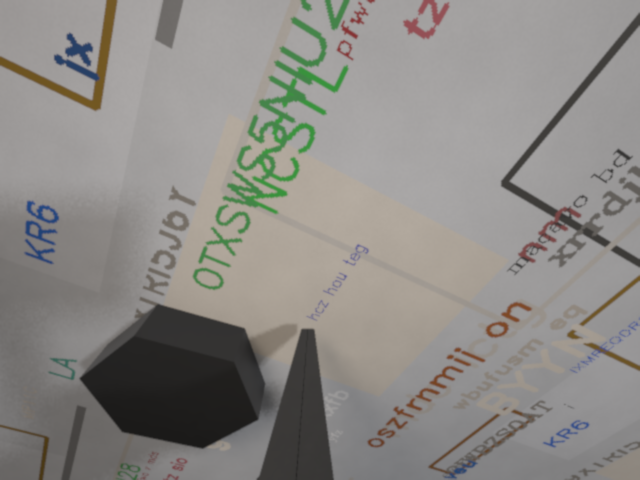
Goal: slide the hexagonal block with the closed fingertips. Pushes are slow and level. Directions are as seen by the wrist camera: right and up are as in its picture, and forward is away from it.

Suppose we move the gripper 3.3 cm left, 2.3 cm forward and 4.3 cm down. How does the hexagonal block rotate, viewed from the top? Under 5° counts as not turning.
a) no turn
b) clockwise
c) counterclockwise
b

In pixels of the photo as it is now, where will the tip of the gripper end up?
(246, 400)

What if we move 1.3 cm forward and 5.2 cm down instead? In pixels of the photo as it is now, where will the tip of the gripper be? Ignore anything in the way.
(309, 429)

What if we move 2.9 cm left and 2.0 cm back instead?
(230, 348)

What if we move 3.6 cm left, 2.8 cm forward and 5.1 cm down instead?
(244, 410)

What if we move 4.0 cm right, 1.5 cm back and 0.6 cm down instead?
(408, 360)

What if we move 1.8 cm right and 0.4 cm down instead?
(347, 341)

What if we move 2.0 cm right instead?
(352, 332)
